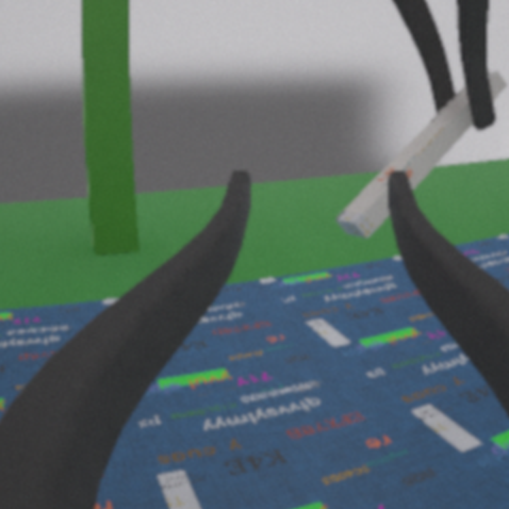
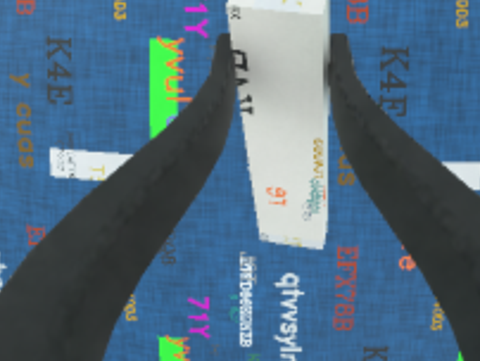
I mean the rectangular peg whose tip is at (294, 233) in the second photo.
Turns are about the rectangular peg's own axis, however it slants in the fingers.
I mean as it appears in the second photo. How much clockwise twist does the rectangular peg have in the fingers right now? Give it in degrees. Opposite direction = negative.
12

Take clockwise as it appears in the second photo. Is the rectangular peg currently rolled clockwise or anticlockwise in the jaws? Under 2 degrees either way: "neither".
Clockwise

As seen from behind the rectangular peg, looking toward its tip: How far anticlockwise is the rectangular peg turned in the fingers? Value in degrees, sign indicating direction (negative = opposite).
-12
